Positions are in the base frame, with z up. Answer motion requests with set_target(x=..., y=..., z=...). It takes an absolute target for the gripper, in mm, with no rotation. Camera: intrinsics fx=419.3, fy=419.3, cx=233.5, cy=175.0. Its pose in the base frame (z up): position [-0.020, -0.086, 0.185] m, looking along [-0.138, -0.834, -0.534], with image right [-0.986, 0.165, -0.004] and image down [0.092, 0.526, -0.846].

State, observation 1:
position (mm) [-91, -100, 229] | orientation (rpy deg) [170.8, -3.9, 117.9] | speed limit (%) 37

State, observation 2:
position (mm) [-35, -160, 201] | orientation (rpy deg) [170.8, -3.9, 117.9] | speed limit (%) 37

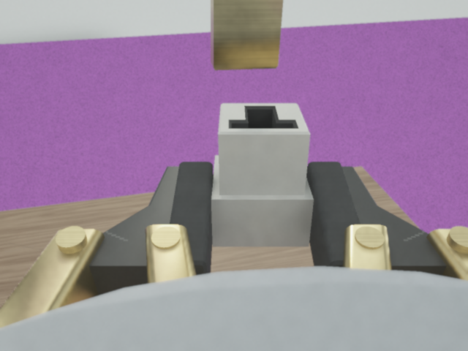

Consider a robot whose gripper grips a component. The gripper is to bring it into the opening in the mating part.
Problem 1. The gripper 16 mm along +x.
set_target(x=-19, y=-160, z=201)
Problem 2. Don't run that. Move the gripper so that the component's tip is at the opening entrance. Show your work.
Now at [-35, -160, 201]
Move by [-4, 1, -11]
x: -35 - 4 = -39
y: -160 + 1 = -159
z: 201 - 11 = 190
=> set_target(x=-39, y=-159, z=190)
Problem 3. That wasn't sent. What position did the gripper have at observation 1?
[-91, -100, 229]
